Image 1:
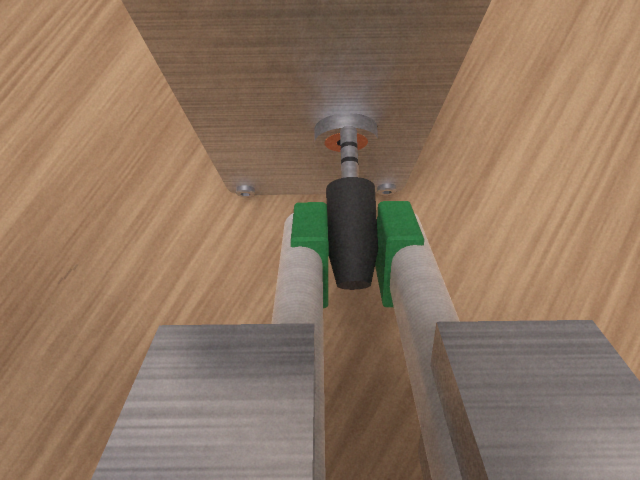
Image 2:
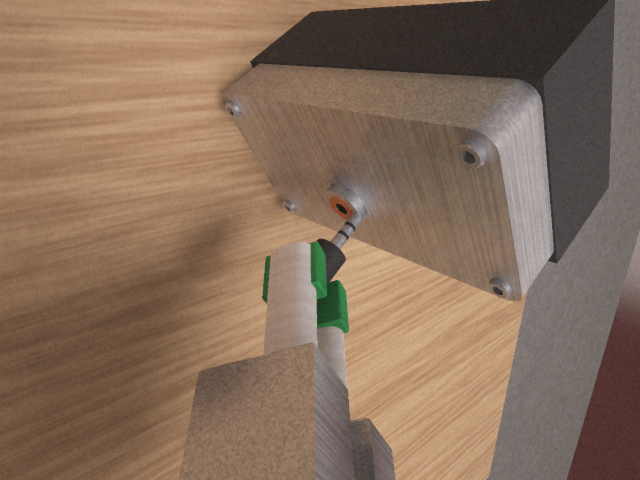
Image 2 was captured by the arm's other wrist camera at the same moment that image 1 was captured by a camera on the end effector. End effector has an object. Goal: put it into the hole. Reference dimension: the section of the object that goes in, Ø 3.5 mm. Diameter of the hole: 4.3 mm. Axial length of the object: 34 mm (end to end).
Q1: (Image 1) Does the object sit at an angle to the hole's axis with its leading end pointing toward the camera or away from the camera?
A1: away
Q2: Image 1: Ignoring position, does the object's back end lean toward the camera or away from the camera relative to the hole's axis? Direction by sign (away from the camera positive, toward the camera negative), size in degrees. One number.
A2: -6
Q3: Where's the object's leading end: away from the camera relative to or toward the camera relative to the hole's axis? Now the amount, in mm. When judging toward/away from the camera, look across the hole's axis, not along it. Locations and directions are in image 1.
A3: toward, 7 mm
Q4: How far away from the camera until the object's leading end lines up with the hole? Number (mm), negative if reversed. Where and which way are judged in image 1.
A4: 7
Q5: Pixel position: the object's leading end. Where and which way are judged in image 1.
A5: [348, 128]
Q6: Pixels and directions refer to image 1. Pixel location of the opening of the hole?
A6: [346, 142]
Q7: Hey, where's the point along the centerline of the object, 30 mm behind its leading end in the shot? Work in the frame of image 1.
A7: [353, 264]
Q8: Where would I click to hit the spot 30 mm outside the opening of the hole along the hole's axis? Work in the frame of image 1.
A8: [349, 273]
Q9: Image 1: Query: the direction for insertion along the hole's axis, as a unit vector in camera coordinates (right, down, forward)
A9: [-0.01, -0.97, 0.25]
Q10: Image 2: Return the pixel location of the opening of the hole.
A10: [341, 208]
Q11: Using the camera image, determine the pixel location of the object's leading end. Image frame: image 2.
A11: [358, 215]
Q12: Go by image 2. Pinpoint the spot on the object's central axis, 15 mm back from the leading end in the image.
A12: [329, 253]
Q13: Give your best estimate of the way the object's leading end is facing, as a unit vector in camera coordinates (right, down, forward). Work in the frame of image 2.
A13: [0.57, -0.71, 0.40]
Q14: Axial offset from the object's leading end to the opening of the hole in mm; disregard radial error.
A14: 0 mm
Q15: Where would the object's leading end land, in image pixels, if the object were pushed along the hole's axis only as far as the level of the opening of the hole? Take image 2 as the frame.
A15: [359, 215]
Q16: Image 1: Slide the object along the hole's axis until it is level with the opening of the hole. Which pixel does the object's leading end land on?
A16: [348, 127]
